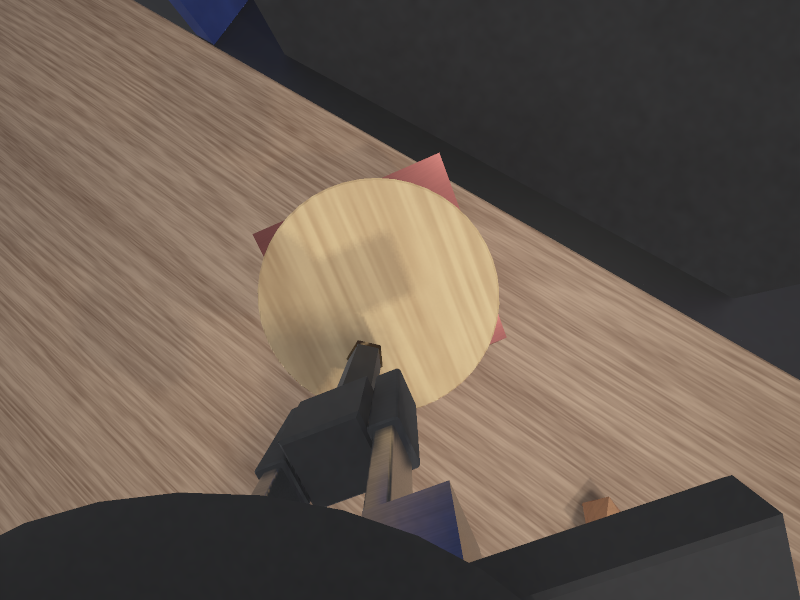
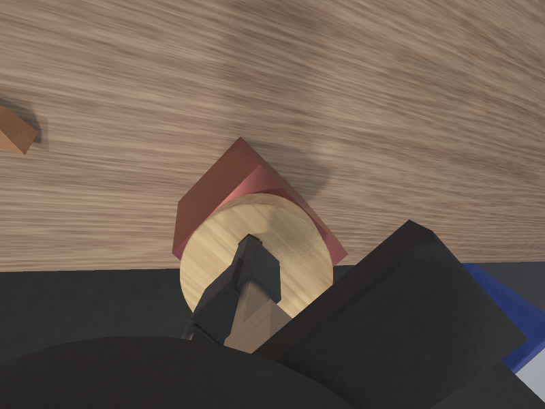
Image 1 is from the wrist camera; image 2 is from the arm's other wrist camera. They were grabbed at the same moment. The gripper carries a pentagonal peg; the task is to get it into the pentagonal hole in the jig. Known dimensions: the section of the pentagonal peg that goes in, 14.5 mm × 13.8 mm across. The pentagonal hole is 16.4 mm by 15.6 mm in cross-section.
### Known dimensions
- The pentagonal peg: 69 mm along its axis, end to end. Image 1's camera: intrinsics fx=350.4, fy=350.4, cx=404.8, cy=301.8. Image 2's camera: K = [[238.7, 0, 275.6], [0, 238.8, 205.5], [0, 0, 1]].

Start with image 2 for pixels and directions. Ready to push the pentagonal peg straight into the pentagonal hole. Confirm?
Yes. It's lined up and straight, so slide it straight in.
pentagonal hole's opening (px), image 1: [365, 357]
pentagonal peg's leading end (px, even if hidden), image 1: [365, 358]
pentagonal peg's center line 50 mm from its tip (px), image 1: [347, 422]
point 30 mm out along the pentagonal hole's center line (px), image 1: [357, 389]
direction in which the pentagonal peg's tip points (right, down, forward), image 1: [-0.01, -0.22, 0.98]
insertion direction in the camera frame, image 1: [-0.01, -0.22, 0.98]
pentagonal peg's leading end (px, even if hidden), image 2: [250, 246]
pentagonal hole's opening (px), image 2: [250, 245]
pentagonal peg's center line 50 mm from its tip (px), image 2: [239, 290]
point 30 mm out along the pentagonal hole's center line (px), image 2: [245, 267]
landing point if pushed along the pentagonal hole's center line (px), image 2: [250, 245]
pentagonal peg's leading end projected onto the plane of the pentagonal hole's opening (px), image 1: [365, 357]
